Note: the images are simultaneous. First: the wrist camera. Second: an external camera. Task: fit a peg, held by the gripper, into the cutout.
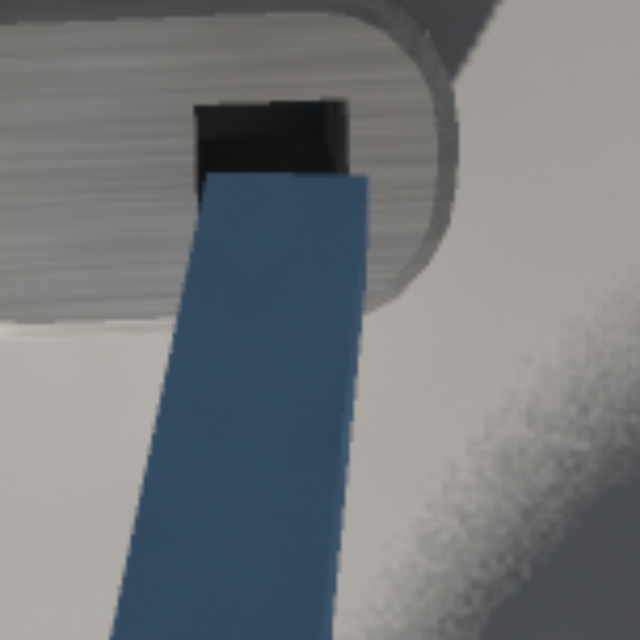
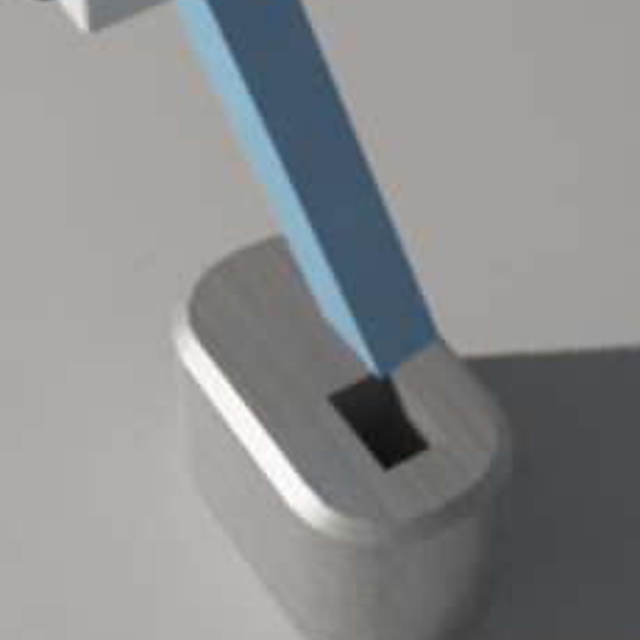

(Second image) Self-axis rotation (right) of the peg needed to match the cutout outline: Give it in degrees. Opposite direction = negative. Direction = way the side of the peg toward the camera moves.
0.0
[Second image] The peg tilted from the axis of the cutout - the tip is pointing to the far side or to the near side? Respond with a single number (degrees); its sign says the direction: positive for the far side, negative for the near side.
1.3
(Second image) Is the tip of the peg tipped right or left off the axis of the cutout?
right
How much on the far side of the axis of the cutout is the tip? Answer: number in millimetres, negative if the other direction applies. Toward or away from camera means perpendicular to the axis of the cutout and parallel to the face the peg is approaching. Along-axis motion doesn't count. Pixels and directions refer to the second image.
-0.5
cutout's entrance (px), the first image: (273, 156)
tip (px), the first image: (287, 222)
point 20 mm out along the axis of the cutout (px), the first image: (292, 229)
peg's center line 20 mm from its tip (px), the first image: (261, 395)
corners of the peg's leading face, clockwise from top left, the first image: (206, 173), (368, 174), (367, 271), (210, 269)
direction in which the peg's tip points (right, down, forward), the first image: [0.12, -0.68, 0.73]
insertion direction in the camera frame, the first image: [-0.01, -0.48, 0.88]
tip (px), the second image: (380, 325)
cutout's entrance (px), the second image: (386, 417)
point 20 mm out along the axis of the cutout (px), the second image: (389, 284)
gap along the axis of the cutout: 14.8 mm
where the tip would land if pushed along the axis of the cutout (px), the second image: (378, 422)
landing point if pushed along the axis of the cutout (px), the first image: (273, 168)
